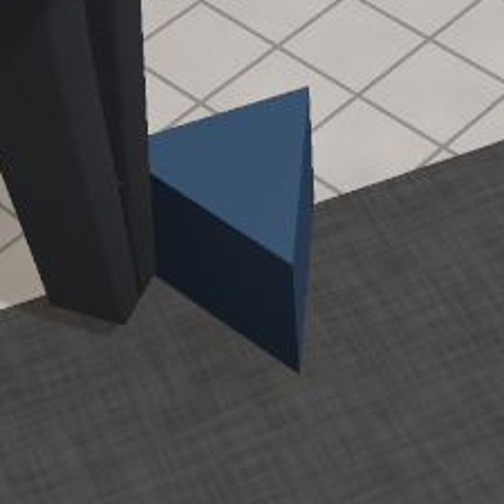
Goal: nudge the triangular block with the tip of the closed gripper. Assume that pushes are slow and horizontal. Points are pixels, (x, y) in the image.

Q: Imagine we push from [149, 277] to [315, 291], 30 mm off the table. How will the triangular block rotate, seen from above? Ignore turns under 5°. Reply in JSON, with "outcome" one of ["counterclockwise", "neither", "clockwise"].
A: {"outcome": "counterclockwise"}
